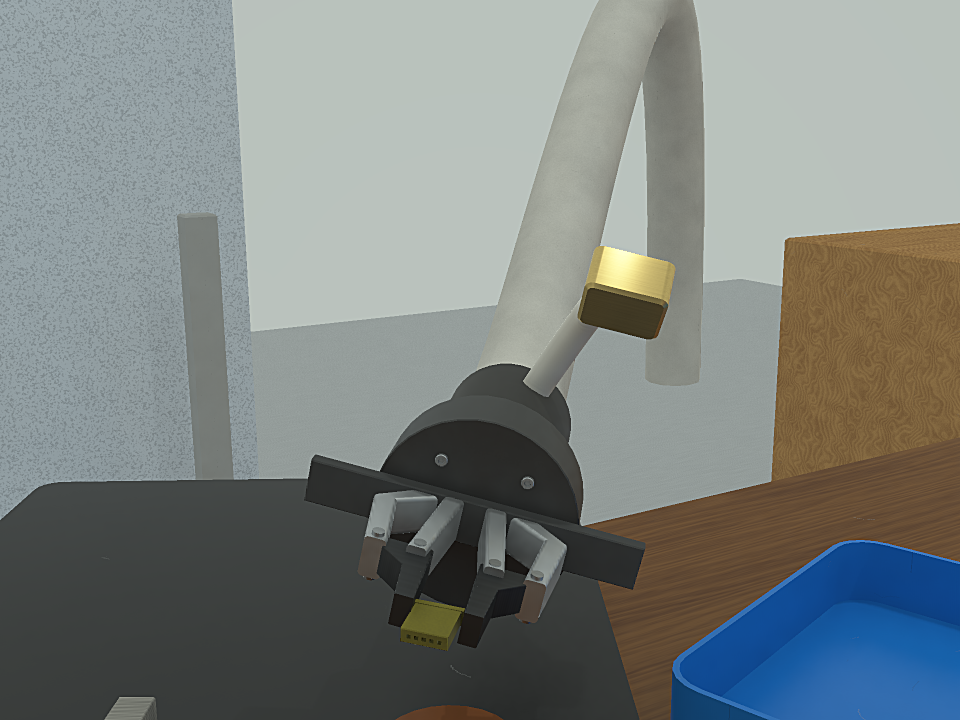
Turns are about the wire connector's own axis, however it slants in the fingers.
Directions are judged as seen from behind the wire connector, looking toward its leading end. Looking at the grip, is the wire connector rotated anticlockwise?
No
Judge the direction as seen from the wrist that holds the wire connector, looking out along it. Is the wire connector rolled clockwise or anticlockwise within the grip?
Clockwise
